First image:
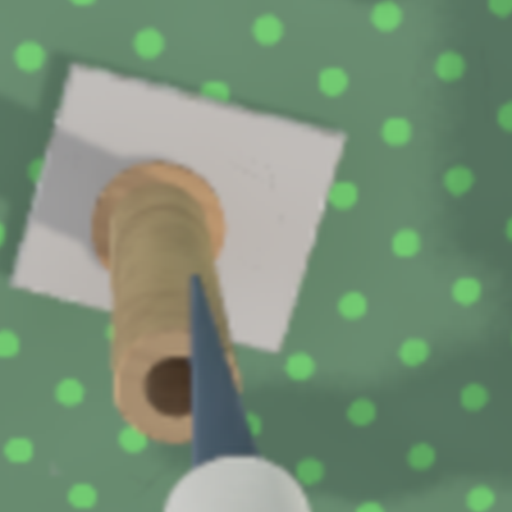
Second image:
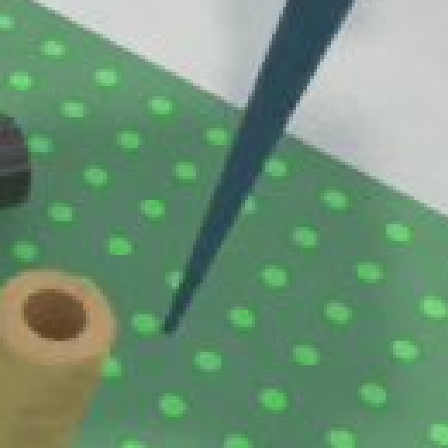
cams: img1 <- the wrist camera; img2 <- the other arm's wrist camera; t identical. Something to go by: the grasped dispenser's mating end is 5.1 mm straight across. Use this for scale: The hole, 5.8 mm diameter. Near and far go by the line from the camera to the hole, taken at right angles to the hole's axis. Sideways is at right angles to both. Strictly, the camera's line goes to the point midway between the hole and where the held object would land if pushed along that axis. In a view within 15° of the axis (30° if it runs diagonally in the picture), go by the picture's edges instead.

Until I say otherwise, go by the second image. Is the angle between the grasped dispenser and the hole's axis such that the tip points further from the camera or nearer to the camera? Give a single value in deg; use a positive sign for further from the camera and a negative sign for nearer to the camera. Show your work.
If it were straight, the grasped dispenser would be seen about 41° from end-on
It's seen about 41° from end-on
Its rear end leans 41 - 41 = 0°
=> 0

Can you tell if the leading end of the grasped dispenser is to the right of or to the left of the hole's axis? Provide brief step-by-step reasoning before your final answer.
Tip at (168, 330), hole at (54, 314)
Gap along the axis ≈ 0.2 mm
Pushed straight in, it lands at (167, 331)
Its miss has a component of 110.8 px to the right
Scale that way ≈ 11.7 px/mm
Offset = 110.8 / 11.7 = 9.5 mm
=> Right
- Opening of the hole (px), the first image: (177, 386)
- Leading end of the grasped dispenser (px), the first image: (195, 280)
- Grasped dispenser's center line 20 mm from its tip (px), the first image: (208, 358)
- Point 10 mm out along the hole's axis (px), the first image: (182, 428)
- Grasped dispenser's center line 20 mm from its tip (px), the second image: (238, 176)
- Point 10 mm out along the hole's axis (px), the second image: (80, 242)
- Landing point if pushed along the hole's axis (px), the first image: (195, 280)
